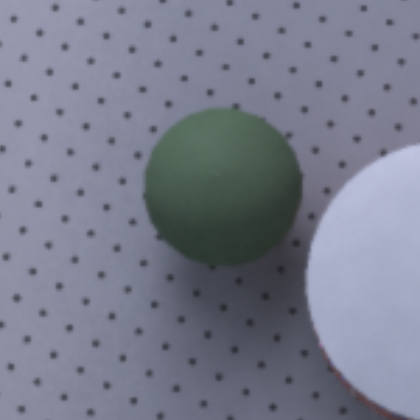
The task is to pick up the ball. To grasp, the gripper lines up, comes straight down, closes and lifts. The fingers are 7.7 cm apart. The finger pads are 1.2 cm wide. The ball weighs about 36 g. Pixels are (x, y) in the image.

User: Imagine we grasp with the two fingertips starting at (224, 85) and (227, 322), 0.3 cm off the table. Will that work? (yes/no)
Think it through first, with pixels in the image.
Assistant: Way in: clear.
The fingers overlap it by 4.5 cm from their tips.
Width at the pads: 4.8 cm
Once gripped, the pads press on it head-on.
Weight: about 36 g
Center of mass: (223, 187), 0.1 cm horizontally from the middle of where it's gripped
The pads can hold that.
Answer: yes
